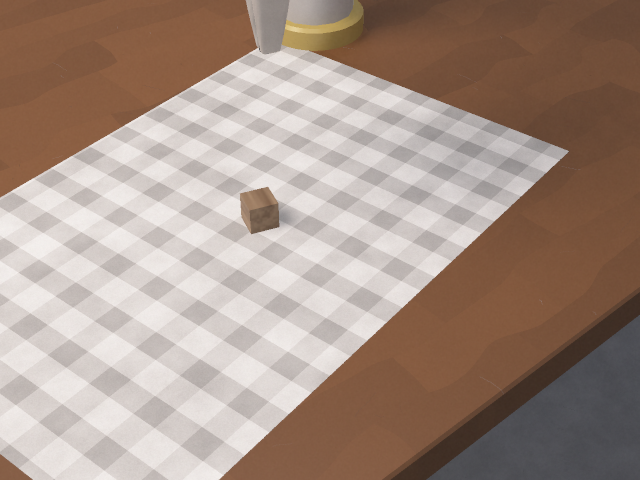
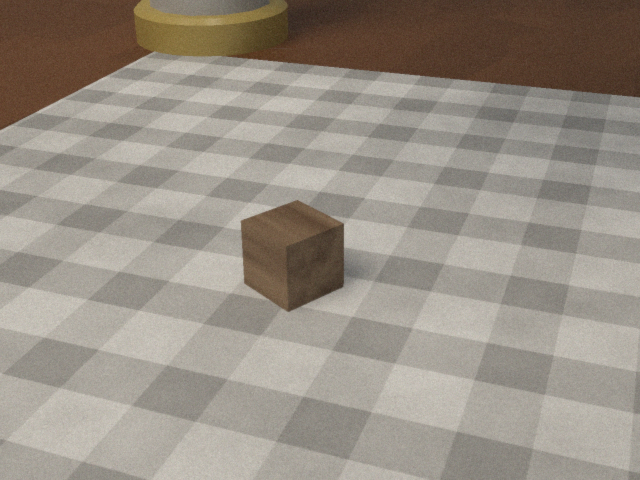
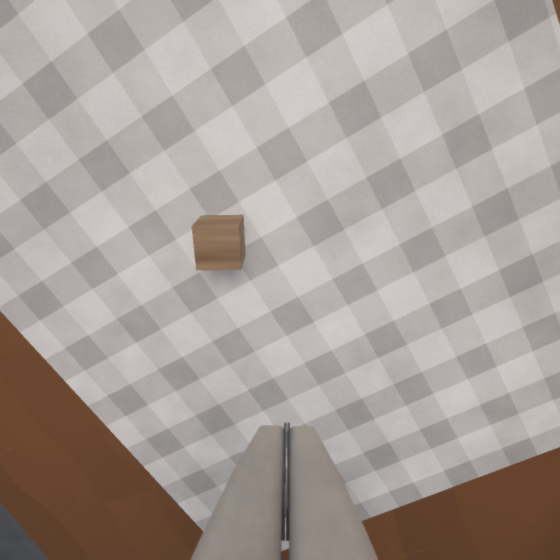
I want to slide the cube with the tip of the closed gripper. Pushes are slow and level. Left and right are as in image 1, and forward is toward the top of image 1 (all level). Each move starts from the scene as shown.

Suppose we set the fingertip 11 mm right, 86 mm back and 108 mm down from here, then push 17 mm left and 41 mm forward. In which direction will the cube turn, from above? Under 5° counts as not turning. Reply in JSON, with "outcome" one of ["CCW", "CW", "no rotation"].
{"outcome": "no rotation"}

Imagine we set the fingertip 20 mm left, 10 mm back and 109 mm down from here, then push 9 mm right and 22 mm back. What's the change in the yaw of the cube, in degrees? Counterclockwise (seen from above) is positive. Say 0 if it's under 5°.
0

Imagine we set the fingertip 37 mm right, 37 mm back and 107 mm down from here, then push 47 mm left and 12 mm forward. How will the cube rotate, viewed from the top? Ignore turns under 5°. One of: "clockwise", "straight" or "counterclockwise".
counterclockwise
